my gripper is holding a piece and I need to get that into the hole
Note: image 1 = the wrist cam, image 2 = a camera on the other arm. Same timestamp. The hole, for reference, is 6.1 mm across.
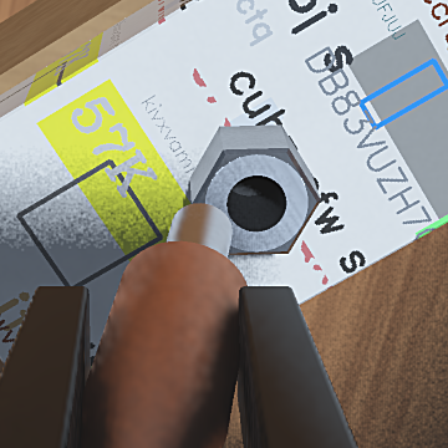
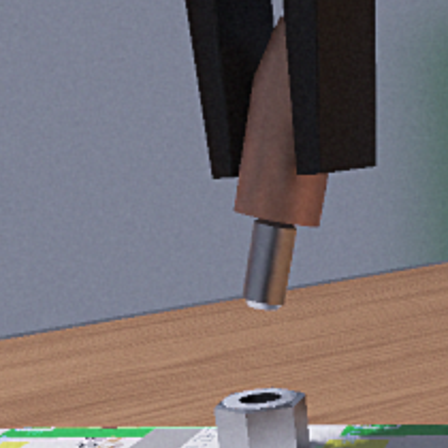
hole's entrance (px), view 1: (256, 203)
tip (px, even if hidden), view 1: (203, 224)
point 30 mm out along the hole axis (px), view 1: (284, 333)
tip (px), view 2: (261, 307)
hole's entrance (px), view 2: (259, 398)
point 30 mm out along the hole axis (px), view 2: (235, 169)
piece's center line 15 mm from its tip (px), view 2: (282, 185)
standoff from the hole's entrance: 13.4 mm
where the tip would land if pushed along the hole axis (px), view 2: (272, 408)
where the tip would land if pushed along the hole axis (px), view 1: (199, 177)
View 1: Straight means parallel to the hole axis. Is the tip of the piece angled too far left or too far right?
Too far right
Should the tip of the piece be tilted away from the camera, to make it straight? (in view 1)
Yes
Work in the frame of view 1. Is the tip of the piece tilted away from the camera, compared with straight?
No
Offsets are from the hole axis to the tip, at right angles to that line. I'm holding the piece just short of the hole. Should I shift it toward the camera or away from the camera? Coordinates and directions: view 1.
I should shift it away from the camera.
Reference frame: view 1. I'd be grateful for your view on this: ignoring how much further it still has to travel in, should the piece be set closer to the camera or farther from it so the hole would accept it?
farther
